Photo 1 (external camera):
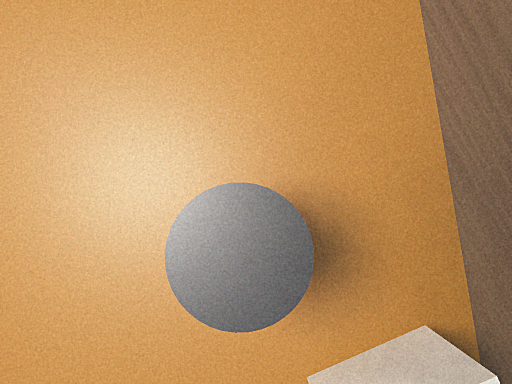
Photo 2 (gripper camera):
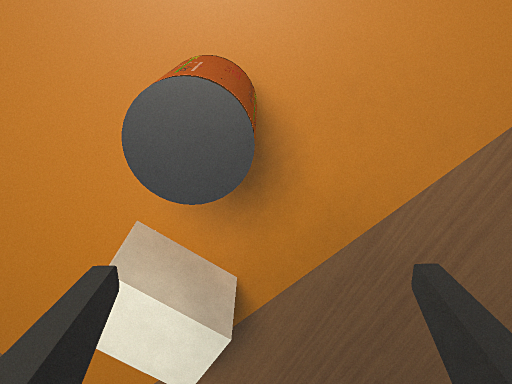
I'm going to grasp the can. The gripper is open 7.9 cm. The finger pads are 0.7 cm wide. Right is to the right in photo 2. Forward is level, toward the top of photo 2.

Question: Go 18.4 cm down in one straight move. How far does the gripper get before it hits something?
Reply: About 13.9 cm
